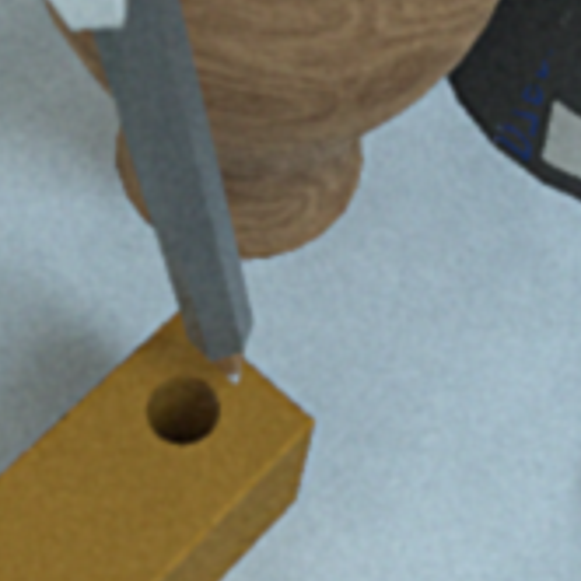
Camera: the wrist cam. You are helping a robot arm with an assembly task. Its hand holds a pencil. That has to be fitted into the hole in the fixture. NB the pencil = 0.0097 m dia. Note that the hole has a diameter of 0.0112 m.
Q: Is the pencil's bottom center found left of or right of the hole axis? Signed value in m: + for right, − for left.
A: 0.007

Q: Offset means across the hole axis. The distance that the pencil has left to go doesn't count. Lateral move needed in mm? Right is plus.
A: -7 mm

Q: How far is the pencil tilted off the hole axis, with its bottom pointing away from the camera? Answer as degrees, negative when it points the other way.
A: 4

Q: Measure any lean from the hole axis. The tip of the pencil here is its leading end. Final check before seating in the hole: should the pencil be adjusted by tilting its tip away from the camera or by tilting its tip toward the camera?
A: It should be adjusted by tilting its tip 4° toward the camera.

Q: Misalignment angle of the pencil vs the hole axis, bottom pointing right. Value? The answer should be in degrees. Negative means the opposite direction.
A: 9

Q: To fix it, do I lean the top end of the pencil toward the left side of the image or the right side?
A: Right side

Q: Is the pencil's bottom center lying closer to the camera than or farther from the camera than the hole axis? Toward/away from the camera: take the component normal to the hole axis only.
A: farther

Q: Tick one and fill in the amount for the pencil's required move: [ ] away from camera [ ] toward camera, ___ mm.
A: Toward camera, 5 mm
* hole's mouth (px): (183, 410)
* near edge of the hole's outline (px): (178, 445)
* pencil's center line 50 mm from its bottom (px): (196, 240)
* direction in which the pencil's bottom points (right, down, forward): [-0.01, 0.56, 0.83]
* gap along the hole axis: 0.001 m
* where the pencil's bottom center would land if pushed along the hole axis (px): (233, 383)
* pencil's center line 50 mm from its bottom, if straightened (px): (259, 220)
